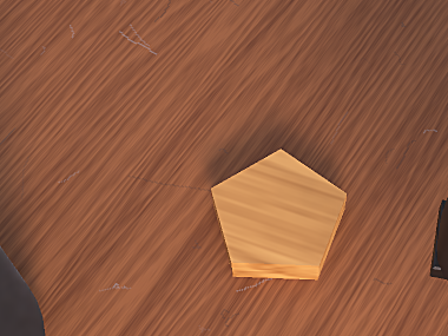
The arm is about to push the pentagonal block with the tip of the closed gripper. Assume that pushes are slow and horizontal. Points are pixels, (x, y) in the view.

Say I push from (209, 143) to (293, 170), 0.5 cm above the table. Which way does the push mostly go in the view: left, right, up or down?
right

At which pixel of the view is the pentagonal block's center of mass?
(277, 218)

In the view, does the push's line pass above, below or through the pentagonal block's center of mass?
Above it

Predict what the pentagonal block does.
It slides, and turns clockwise by about 35° (seen from above).
